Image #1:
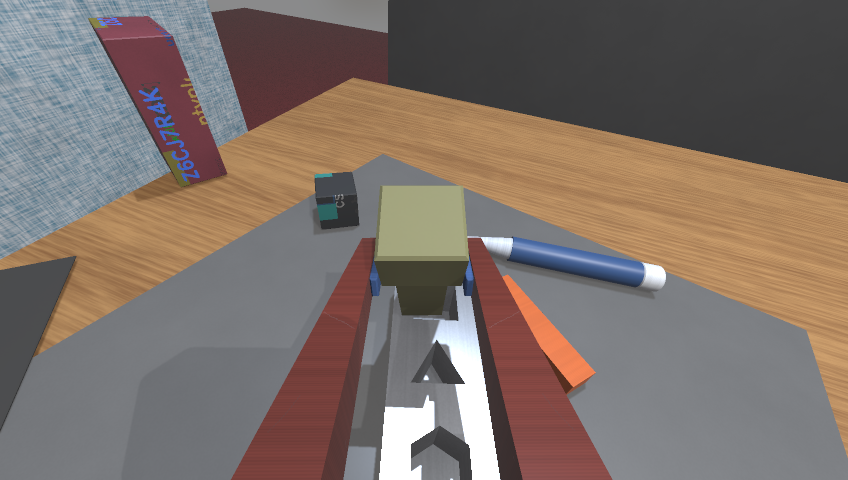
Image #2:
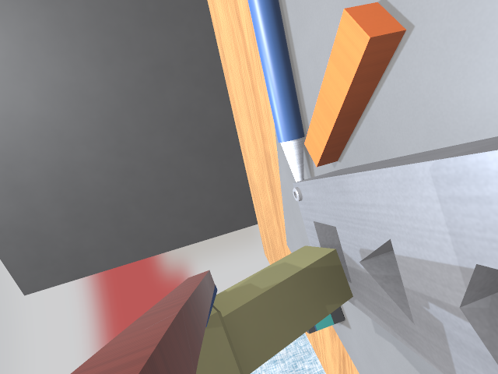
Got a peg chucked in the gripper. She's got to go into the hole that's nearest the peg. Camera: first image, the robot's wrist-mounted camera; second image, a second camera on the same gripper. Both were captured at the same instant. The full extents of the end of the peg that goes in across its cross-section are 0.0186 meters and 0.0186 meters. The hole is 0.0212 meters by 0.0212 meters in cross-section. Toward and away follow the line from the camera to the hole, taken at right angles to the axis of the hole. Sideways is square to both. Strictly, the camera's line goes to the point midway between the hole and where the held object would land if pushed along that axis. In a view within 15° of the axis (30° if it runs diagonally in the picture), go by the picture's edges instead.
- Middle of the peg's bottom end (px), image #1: [421, 296]
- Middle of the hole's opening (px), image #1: [435, 301]
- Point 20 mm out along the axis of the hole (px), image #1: [440, 274]
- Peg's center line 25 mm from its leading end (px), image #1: [421, 276]
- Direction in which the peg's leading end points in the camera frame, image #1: [-0.01, 0.48, 0.87]
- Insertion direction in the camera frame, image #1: [-0.08, 0.73, 0.68]
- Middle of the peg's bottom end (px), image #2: [327, 269]
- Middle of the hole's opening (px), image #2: [330, 249]
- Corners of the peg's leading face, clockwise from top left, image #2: [305, 245], [335, 248], [353, 296], [319, 286]
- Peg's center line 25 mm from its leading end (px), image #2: [277, 300]
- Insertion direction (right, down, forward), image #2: [0.95, -0.27, 0.14]
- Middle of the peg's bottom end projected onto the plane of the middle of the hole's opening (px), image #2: [335, 266]
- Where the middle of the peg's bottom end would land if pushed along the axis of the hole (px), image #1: [421, 300]

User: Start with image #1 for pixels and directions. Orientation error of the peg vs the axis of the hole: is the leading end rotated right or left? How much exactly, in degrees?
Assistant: 2° right

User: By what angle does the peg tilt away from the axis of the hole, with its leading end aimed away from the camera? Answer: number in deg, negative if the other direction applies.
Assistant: 18

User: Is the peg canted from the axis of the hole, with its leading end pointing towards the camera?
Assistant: No

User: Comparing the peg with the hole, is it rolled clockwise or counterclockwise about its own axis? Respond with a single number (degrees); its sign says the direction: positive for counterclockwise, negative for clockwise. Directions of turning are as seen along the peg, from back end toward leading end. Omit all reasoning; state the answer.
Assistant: 1

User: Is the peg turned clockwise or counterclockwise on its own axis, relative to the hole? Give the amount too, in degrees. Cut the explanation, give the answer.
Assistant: 1° counterclockwise
